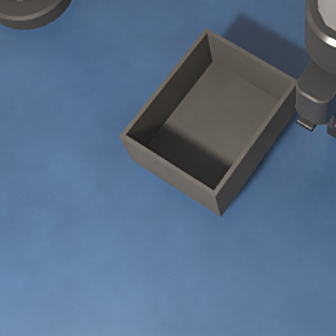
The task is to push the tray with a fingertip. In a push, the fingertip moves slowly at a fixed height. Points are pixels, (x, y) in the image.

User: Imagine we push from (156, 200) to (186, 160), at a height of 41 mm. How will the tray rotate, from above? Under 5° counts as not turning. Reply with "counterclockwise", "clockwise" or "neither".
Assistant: neither
